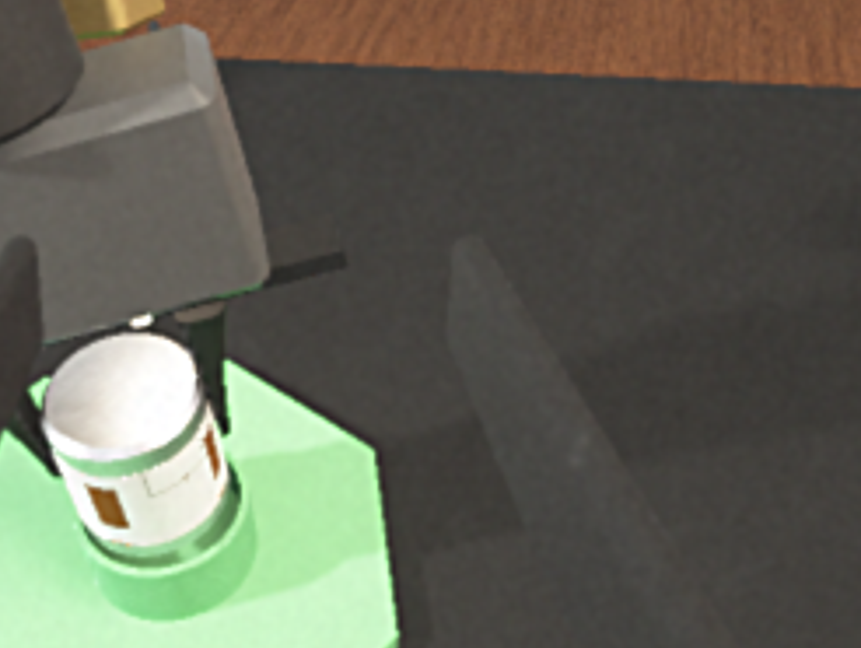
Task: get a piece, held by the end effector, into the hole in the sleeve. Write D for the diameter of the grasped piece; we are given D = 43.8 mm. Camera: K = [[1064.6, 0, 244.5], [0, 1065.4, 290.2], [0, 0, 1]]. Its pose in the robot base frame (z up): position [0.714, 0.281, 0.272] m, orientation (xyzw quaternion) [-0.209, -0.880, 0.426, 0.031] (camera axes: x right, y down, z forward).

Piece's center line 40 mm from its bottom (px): (124, 405)
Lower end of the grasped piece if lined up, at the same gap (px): (159, 495)
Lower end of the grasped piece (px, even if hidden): (156, 495)
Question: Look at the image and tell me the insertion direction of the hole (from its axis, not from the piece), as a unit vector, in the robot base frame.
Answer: [0.00, 0.00, -1.00]
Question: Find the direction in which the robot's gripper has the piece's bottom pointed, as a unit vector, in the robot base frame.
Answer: [-0.05, -0.04, -1.00]
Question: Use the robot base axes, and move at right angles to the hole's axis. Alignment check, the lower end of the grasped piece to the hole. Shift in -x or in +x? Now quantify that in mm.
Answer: -x, 0.9 mm
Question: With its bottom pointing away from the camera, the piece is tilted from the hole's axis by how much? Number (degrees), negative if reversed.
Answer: +2
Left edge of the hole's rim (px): (82, 524)
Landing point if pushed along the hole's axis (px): (157, 500)
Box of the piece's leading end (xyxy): [89, 441, 223, 553]
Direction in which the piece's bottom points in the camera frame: [0.15, 0.72, 0.67]
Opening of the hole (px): (161, 500)
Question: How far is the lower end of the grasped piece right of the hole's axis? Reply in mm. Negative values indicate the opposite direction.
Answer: -1.0
